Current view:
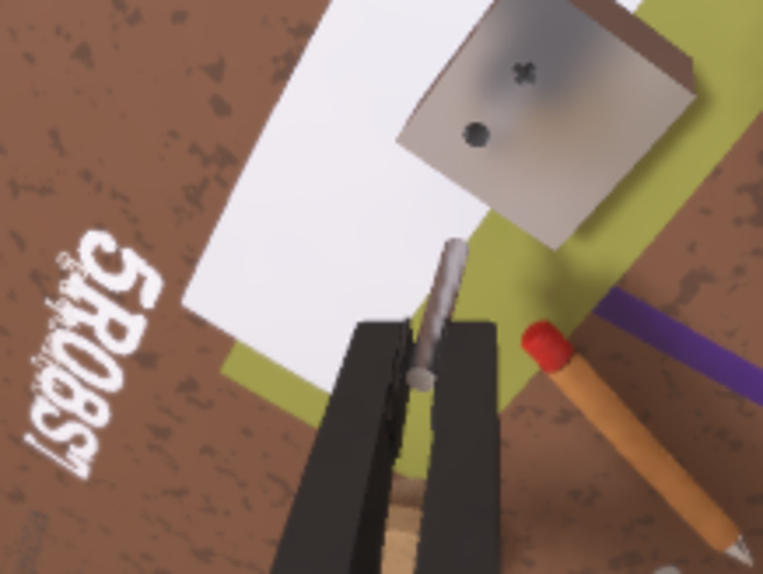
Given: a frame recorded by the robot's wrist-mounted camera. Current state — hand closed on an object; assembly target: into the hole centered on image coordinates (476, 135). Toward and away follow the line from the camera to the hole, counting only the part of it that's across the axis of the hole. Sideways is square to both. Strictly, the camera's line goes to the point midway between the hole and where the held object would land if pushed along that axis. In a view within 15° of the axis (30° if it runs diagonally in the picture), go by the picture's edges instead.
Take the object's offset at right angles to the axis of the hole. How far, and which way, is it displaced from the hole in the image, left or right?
4 mm right
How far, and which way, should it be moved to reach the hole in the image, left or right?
4 mm left
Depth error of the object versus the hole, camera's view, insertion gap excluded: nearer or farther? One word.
farther
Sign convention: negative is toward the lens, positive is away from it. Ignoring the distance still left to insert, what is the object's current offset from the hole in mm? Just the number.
10
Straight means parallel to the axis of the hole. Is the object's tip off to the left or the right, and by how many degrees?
The left, 2°
